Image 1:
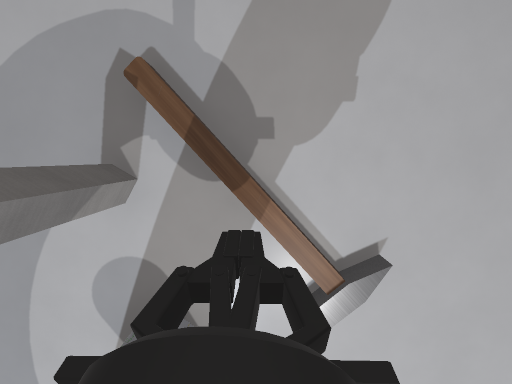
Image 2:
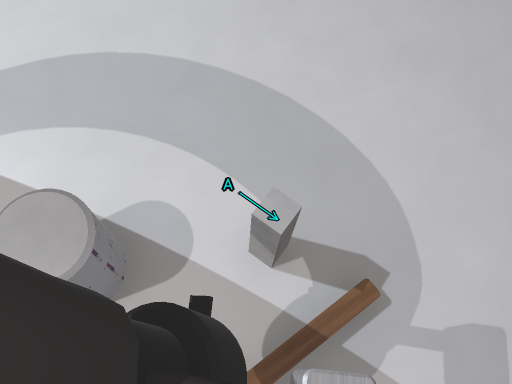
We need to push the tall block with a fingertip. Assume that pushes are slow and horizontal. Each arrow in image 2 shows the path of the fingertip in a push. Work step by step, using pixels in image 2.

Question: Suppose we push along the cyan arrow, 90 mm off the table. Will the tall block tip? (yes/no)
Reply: Center of mass: [272, 231]
Path: [239, 192] to [277, 219]
The push is 90 mm up, and the edge of the base is 13 mm past the center of mass.
Tipping takes table friction over about 0.1, and most tables have more.
Answer: yes
